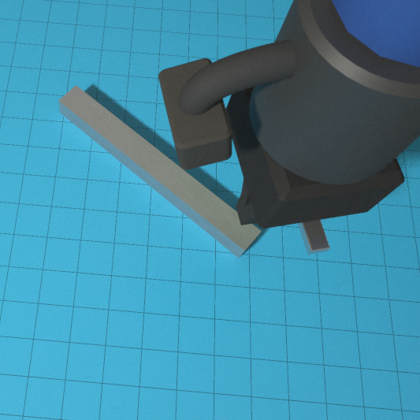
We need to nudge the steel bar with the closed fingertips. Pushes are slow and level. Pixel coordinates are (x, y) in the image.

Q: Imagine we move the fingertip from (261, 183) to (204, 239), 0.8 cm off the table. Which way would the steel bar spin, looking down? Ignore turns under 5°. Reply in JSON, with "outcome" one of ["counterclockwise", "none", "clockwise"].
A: {"outcome": "clockwise"}
